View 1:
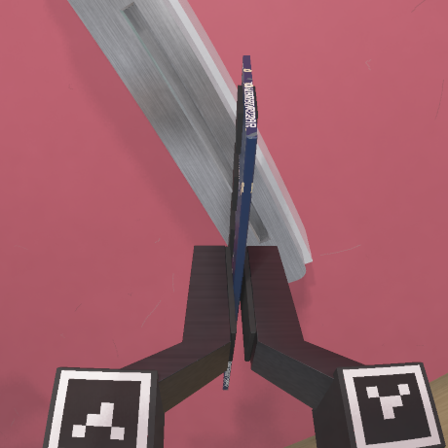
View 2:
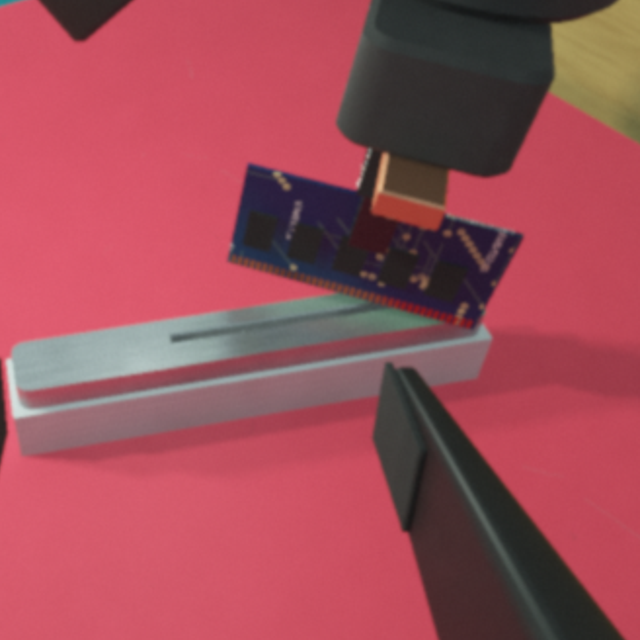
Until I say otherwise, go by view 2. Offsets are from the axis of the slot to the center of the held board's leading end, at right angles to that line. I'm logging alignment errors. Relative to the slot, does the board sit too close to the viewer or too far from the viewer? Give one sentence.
It sits too far from the viewer.

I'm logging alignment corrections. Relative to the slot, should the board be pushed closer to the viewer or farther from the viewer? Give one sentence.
It should be pushed closer to the viewer.

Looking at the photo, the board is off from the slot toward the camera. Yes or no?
No

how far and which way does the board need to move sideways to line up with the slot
14.5 mm left

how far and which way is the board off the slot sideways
14.5 mm right

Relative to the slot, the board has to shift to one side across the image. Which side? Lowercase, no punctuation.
left

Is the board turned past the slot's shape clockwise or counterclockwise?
clockwise

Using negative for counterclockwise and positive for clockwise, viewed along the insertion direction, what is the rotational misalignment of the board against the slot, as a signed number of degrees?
+29°

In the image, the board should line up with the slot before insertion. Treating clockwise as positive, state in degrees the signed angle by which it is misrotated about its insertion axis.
+29°

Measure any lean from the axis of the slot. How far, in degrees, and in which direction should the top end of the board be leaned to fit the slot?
6° to the left

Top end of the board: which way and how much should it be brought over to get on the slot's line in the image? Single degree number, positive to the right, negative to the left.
-6°
